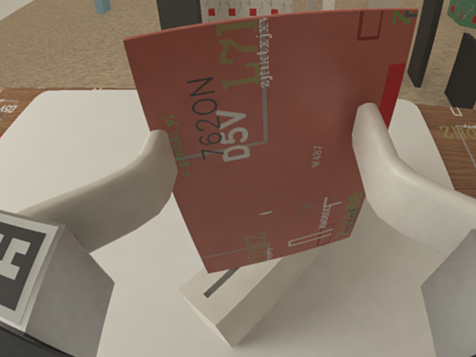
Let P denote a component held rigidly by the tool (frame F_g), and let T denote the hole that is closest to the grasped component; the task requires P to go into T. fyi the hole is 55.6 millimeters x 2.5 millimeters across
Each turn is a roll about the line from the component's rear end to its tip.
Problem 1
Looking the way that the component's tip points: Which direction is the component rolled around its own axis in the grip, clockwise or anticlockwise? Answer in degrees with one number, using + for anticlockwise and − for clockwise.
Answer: +16.0
